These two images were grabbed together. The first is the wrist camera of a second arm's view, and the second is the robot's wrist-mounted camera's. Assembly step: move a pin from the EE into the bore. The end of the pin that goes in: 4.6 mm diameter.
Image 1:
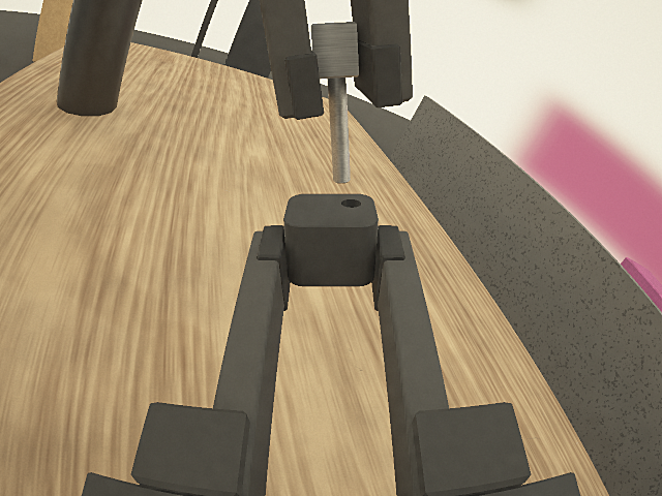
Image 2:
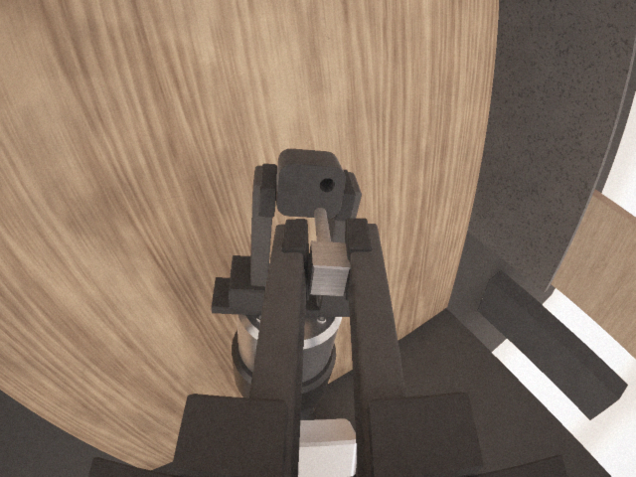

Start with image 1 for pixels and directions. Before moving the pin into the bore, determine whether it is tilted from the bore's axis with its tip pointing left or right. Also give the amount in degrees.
right, 3 degrees
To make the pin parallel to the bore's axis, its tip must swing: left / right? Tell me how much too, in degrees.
left, 3 degrees
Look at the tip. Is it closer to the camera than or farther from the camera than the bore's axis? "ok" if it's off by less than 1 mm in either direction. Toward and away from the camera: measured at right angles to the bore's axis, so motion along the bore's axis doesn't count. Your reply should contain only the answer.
closer
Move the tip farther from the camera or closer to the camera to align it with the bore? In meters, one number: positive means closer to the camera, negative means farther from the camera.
-0.0074
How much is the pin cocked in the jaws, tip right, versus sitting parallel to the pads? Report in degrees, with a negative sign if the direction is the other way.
-4
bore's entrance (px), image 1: (351, 203)
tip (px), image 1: (341, 181)
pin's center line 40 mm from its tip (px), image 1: (333, 29)
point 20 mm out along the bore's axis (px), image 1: (352, 138)
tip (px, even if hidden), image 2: (320, 212)
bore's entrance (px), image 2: (327, 185)
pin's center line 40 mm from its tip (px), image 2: (328, 278)
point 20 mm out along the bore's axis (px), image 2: (335, 208)
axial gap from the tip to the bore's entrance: 0.0098 m
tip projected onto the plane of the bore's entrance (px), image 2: (317, 201)
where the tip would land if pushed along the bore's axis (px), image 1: (341, 213)
